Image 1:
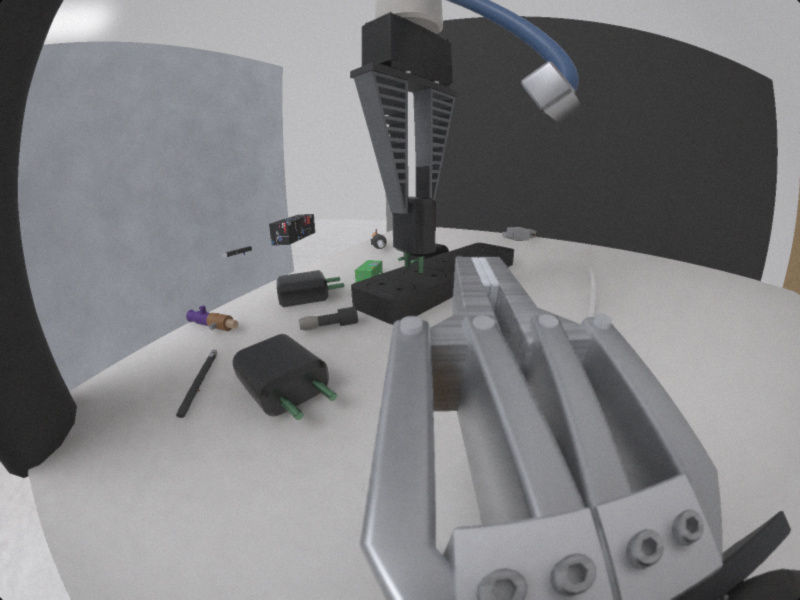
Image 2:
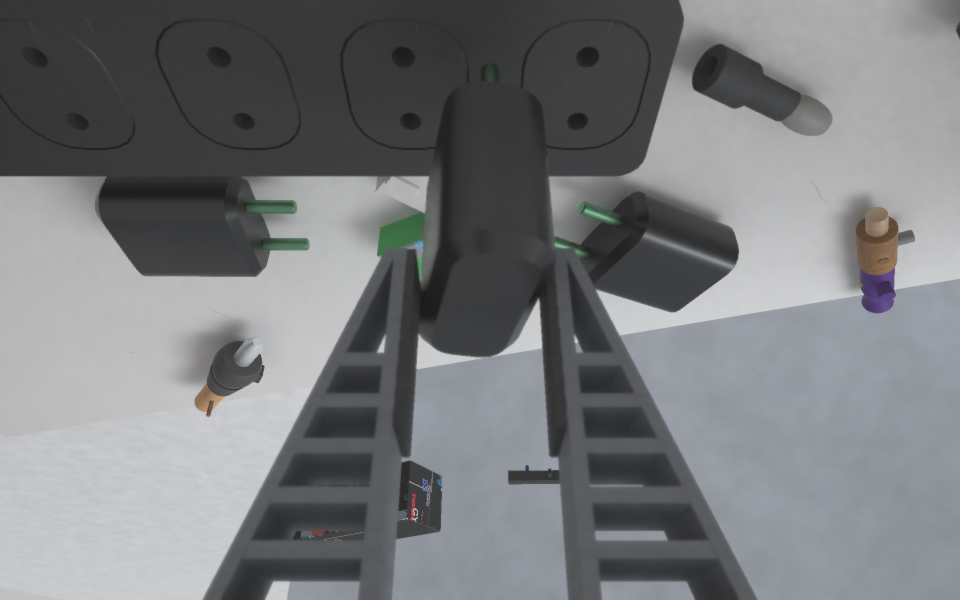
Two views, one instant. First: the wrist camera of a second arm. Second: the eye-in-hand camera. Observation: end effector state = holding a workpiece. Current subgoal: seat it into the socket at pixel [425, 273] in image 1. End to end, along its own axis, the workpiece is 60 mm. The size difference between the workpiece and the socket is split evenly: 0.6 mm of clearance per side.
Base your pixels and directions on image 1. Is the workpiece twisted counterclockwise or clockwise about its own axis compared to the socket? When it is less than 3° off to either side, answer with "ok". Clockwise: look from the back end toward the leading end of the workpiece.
clockwise
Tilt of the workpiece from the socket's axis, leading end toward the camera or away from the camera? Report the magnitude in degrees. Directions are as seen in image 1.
0.0°
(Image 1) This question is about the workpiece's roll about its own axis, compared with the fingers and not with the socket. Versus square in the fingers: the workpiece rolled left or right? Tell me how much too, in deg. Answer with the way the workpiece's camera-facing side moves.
left, 12.2°
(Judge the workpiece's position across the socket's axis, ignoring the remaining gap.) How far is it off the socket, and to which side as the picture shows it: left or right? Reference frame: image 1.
9.9 mm to the left
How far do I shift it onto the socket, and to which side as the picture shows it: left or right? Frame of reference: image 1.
9.9 mm to the right
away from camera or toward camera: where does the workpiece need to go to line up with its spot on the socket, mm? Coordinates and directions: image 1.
away from camera, 15.7 mm
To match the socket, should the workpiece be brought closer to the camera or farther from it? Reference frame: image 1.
Farther
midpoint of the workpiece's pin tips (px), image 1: (413, 270)
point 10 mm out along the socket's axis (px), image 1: (425, 262)
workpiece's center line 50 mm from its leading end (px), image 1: (413, 210)
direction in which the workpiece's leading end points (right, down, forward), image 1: [0.02, 0.92, 0.39]
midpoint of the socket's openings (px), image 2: (407, 90)
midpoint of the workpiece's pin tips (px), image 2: (480, 103)
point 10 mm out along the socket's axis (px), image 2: (404, 117)
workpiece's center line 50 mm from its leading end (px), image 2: (481, 269)
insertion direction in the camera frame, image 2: [0.00, -0.82, 0.57]
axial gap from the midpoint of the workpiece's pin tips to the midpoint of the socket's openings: 7.8 mm
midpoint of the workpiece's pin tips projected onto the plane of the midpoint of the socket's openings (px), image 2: (480, 83)
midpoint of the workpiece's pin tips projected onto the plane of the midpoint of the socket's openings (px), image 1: (413, 279)
